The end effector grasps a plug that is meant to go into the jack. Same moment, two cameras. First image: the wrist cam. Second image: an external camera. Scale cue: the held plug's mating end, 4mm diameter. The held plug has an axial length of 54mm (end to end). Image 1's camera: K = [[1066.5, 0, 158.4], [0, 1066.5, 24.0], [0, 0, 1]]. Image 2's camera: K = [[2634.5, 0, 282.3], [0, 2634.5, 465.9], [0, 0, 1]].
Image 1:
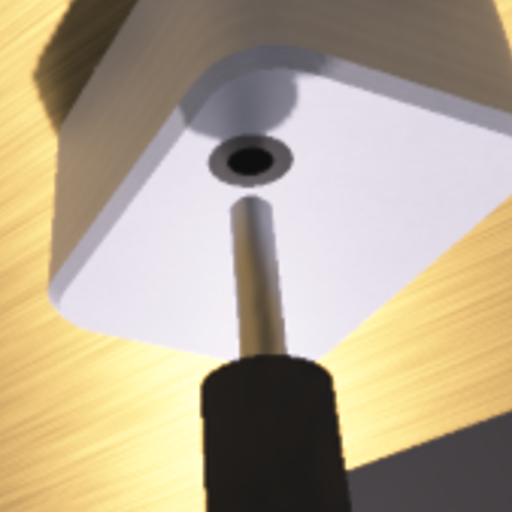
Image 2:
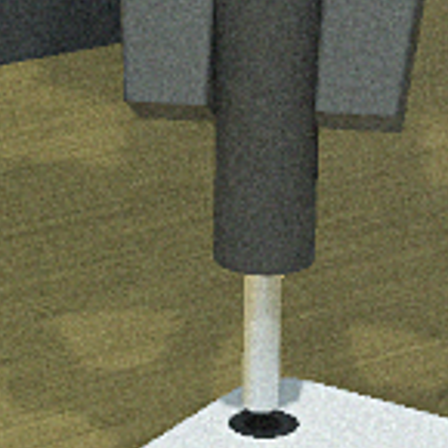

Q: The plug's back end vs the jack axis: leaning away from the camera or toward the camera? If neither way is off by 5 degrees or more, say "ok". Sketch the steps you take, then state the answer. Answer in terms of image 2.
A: If it were straight, the plug would be seen about 65° from end-on
It's seen about 65° from end-on
Its back end leans 65 - 65 = 0°
So: ok

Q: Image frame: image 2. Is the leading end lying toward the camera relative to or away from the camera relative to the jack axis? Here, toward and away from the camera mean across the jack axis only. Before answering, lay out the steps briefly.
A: Image 2: leading end at (260,408), jack at (263,423)
Image 1: leading end at (250,204), jack at (250,161)
Let g be the gap along the axis, d the offset away from image 2's camera, and s the offset to the right in image 2
s ≈ -0.4 mm
In image 2 it looks 1.6 mm out along the axis: 0.91 g + 0.42 d = 1.6
In image 1 it looks 4.0 mm out along the axis: 0.79 g - 0.61 d = 4.0
Solving: g = 3.0 mm, d = -2.7 mm
So: toward
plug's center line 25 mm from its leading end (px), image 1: (274,473)
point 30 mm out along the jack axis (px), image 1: (280,485)
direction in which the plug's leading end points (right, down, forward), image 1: [-0.01, -0.71, 0.71]
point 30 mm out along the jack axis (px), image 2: (269,169)
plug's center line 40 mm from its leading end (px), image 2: (268,58)
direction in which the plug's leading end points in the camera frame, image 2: [-0.03, 0.90, 0.44]
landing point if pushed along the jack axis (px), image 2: (259,433)
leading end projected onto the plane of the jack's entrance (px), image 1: (247,178)

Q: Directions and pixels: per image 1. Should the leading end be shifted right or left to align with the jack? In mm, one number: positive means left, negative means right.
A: -0.4

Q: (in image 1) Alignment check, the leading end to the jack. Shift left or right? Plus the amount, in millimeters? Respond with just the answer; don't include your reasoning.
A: right, 0.4 mm
